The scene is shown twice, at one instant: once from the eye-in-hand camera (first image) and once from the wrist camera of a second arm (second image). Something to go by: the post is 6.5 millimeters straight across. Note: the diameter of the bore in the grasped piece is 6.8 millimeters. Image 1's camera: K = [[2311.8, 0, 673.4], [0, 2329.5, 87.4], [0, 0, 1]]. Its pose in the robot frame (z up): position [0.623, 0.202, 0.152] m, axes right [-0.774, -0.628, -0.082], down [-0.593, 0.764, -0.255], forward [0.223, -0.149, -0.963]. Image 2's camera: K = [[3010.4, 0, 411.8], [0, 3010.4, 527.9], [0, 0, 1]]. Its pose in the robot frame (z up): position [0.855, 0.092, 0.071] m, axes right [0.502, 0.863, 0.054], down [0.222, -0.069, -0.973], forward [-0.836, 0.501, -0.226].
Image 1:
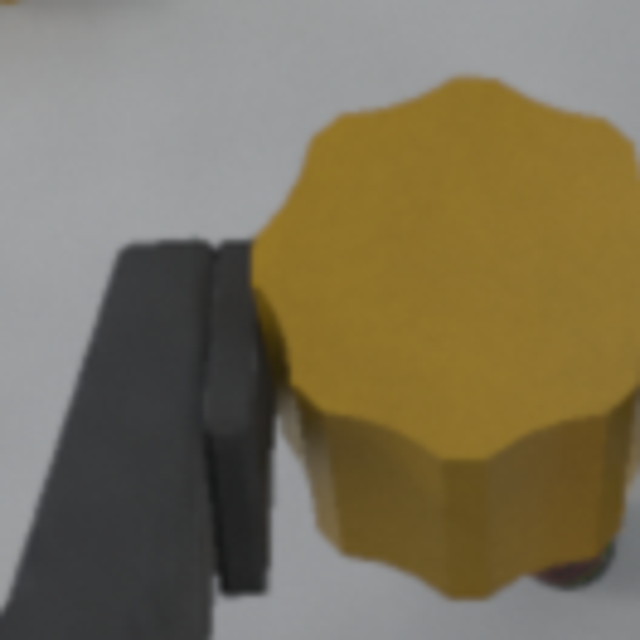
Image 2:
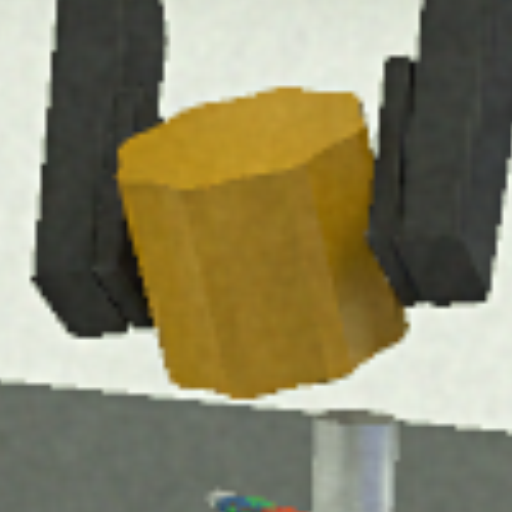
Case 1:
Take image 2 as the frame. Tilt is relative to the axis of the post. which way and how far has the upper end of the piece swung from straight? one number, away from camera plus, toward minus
-14°
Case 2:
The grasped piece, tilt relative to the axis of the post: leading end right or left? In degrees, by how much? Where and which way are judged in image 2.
Right, 14 degrees
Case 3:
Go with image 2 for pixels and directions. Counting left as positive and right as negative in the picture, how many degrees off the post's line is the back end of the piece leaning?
14°
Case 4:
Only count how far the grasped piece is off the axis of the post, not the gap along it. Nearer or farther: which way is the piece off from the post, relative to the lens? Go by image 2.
Farther
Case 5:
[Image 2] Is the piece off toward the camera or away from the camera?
away from the camera
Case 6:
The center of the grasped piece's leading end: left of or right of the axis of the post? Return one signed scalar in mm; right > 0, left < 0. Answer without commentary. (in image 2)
-6
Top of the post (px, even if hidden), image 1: [383, 440]
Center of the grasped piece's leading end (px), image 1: [472, 419]
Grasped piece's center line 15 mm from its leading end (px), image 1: [470, 283]
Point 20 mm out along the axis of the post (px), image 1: [296, 393]
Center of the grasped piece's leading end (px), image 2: [288, 343]
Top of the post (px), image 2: [356, 417]
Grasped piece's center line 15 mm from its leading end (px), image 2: [247, 166]
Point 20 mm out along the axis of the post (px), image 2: [369, 162]
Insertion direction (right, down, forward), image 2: [-0.05, 0.97, 0.23]
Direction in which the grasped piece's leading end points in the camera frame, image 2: [0.19, 0.87, 0.45]
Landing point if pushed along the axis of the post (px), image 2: [285, 409]
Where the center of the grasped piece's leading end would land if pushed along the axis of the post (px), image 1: [488, 430]
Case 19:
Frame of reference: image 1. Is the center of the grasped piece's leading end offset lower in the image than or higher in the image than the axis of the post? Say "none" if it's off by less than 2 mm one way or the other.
none
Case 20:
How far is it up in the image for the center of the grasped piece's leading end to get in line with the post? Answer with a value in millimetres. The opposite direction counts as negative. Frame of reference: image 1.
0
